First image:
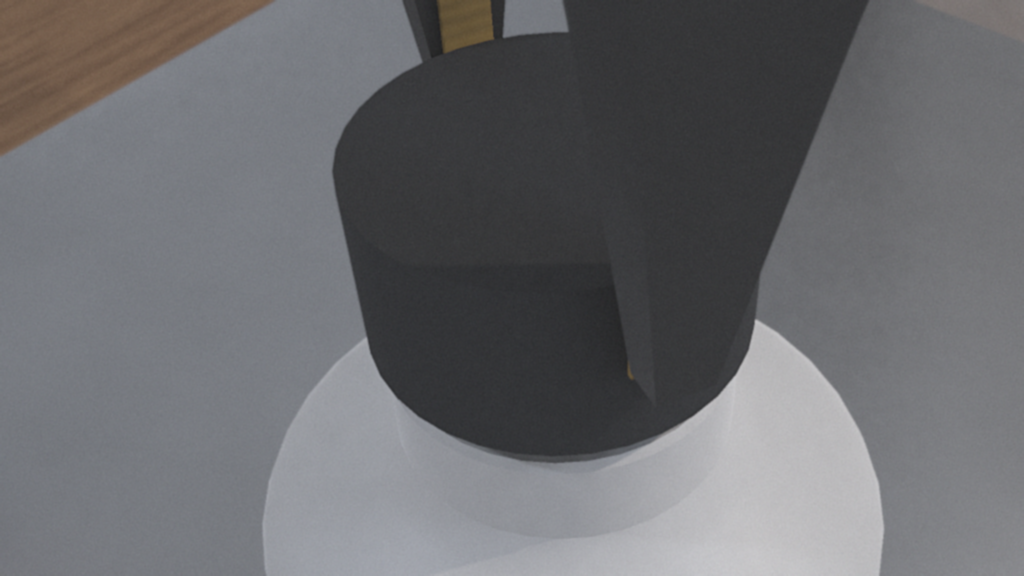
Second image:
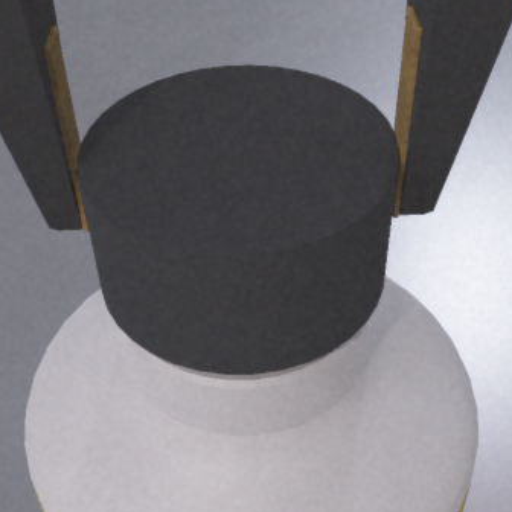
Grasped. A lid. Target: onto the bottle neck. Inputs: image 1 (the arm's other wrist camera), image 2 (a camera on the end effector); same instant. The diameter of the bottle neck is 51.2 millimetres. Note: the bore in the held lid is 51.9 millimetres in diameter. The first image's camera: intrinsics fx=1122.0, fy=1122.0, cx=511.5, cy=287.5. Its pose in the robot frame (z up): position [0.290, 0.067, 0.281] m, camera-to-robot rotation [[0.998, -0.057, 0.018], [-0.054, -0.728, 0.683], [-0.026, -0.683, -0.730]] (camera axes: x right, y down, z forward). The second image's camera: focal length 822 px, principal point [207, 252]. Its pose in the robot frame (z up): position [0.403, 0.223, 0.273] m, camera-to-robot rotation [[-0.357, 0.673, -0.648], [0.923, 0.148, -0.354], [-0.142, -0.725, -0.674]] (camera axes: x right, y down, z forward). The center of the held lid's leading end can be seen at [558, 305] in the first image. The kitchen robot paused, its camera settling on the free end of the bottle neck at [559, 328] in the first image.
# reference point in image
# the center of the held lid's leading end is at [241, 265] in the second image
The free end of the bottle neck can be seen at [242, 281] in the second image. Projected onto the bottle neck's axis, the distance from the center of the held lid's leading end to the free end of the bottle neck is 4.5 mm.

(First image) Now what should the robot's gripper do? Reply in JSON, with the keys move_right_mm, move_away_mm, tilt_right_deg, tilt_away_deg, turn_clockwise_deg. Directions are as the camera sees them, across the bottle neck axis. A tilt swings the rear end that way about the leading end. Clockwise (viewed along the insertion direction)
{"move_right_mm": 0.0, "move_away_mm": 0.0, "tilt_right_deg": 0, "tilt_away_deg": 0, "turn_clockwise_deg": 0}
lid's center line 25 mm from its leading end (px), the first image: [551, 162]
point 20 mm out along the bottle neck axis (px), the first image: [554, 221]
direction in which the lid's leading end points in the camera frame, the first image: [0.07, 0.73, 0.68]
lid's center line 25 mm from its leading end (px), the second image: [236, 160]
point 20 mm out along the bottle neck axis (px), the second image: [238, 203]
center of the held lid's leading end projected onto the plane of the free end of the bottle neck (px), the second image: [242, 281]
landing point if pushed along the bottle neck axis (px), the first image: [559, 328]
